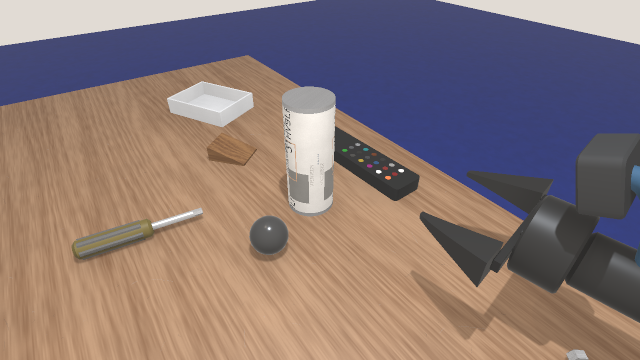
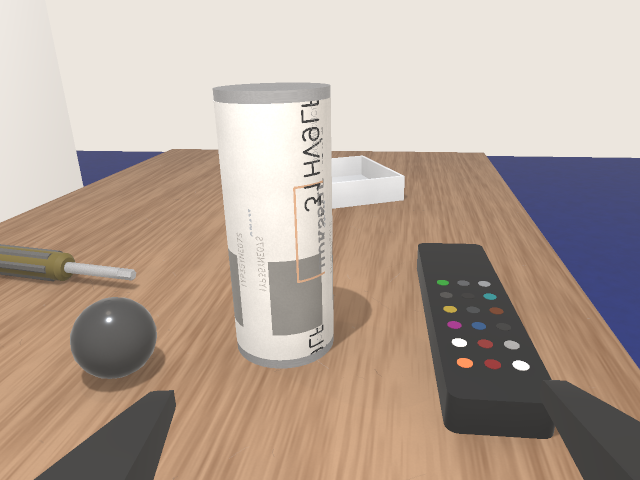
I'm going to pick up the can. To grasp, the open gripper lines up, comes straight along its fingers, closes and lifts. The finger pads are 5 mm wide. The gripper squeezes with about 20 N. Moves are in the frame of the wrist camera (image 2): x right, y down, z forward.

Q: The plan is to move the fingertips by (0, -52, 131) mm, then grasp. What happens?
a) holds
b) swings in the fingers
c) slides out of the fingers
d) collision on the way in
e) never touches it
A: d

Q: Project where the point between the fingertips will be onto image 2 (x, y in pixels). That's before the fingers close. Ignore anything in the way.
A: (336, 200)

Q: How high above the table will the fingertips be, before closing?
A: 81 mm
